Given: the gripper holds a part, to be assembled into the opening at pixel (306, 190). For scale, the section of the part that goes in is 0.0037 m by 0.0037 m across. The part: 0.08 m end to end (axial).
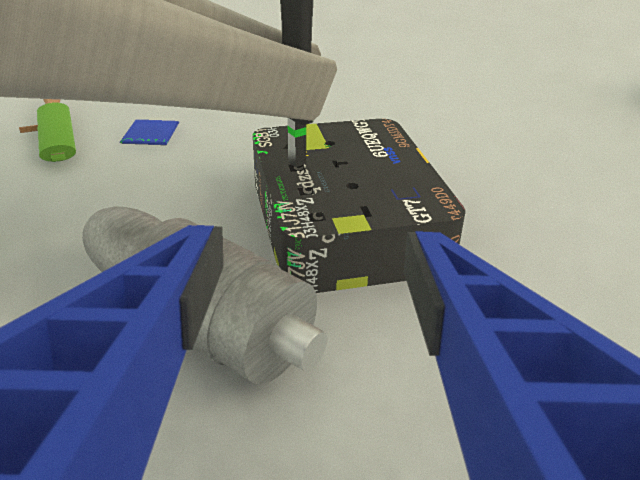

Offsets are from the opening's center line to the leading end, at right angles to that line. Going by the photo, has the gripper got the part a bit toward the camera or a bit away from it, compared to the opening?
A bit away from the camera, 6 mm.
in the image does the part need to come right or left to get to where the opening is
right
